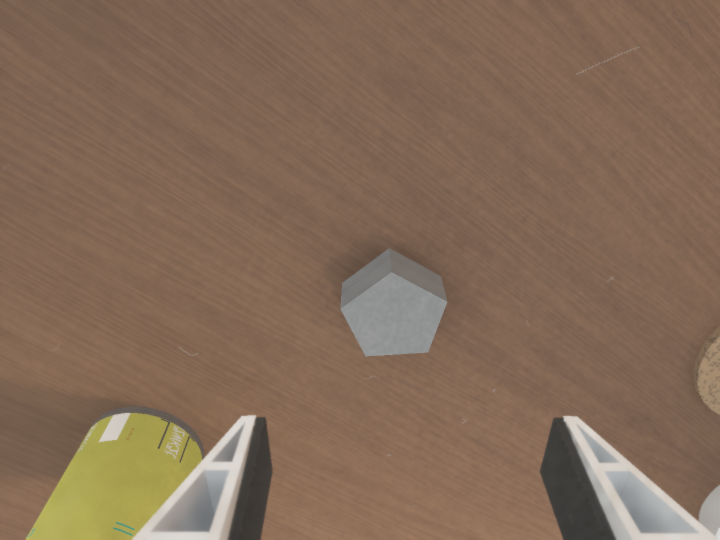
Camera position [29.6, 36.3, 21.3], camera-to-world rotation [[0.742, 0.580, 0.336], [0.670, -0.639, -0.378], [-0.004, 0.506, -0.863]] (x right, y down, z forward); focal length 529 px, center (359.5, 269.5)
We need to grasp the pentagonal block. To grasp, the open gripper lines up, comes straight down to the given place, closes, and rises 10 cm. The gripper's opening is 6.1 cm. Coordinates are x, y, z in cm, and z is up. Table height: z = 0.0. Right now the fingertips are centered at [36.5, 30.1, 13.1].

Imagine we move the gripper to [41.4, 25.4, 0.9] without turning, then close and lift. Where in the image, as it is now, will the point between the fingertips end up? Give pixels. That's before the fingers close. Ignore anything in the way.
[393, 342]

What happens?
It's held firmly, and lifts cleanly.

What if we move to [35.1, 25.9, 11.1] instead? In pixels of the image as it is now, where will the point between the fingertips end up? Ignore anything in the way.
[258, 439]

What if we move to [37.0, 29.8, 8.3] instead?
[399, 330]
